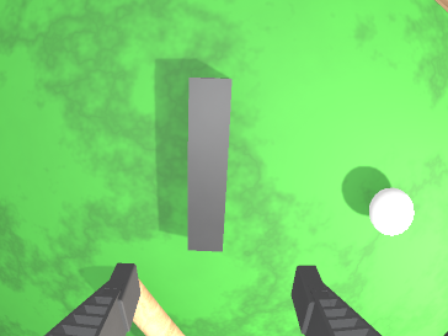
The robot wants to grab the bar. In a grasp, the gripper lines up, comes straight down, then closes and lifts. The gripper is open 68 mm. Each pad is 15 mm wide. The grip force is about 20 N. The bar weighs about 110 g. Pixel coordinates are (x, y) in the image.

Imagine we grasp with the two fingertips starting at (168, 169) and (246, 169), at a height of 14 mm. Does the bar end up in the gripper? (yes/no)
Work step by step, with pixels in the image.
Way in: clear.
The fingers overlap it by 10 mm from their tips.
Width at the pads: 33 mm
Once gripped, the pads press on it head-on.
Weight: about 110 g
Center of mass: (207, 168), 1 mm horizontally from the middle of where it's gripped
The pads can hold that.
Answer: yes
